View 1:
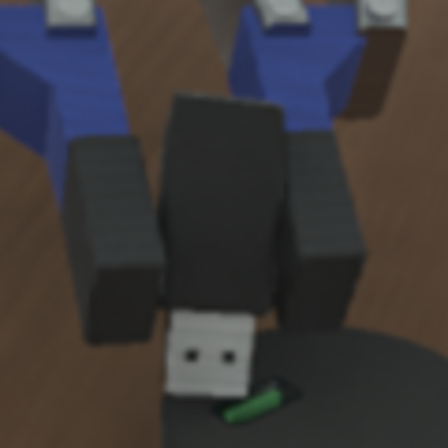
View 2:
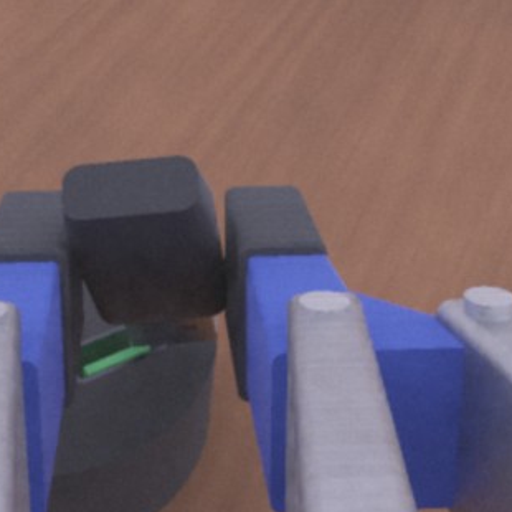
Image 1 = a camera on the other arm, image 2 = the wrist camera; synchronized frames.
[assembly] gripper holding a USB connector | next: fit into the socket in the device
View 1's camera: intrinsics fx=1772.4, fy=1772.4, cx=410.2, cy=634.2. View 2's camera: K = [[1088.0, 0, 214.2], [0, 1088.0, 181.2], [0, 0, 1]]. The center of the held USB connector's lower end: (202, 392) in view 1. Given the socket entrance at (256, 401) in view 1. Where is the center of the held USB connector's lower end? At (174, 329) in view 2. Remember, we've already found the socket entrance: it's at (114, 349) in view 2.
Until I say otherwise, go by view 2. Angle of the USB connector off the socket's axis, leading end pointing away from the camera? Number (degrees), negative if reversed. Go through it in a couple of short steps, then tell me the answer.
Leading end at (174, 329)
30 mm back along its center line: (143, 232)
If it were straight, that would be at (184, 167)
The difference has a component of 54.9 px closer to the camera
At about 5.87 px/mm, that's 54.9 / 5.87 = 9.4 mm
Its rear end leans asin(9.4 / 30) = 18° that way, so its leading end points farther from the camera
=> 18
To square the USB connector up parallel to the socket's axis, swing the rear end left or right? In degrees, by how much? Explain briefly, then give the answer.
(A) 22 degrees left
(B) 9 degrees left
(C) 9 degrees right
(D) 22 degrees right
Leading end at (174, 329)
30 mm back along its center line: (143, 232)
If it were straight, that would be at (184, 167)
The difference has a component of 38.8 px left
At about 8.56 px/mm, that's 38.8 / 8.56 = 4.5 mm
Its rear end leans asin(4.5 / 30) = 9° that way, so its leading end points right
=> C
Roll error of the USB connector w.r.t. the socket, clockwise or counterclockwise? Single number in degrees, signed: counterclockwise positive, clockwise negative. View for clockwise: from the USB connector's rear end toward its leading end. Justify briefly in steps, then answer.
Across its leading end, its midline runs from (131, 332) to (217, 325)
Matched to the socket, that would run from (136, 351) to (211, 307)
So it's rolled about 28° clockwise
=> -28
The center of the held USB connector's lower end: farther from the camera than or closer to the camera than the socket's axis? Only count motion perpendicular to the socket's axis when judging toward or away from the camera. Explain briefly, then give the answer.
View 2: leading end at (174, 329), socket at (114, 349)
View 1: leading end at (202, 392), socket at (256, 401)
Let g be the gap along the axis, d the offset away from view 2's camera, and s the offset to the right in view 2
s ≈ 8.2 mm
In view 2 it looks 2.7 mm out along the axis: 0.63 g + 0.78 d - 0.03 s = 2.7
In view 1 it looks 1.1 mm out along the axis: 0.84 g - 0.52 d - 0.12 s = 1.1
Solving: g = 3.2 mm, d = 1.2 mm
=> Farther
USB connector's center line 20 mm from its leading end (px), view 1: (215, 252)
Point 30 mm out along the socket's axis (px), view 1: (261, 213)
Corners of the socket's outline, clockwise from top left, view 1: (211, 409), (276, 379), (301, 394), (235, 424)
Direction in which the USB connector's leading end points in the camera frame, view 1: [-0.13, 0.93, 0.33]
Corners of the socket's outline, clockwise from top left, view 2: (63, 353), (145, 319), (163, 345), (80, 380)
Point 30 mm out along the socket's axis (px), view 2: (114, 191)
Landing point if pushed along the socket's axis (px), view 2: (173, 343)
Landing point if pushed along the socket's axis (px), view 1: (202, 411)
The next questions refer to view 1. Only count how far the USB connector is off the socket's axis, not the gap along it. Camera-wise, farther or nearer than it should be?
Nearer
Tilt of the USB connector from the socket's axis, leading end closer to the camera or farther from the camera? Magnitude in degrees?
20 degrees closer
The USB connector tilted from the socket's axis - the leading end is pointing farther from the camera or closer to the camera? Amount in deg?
20 degrees closer
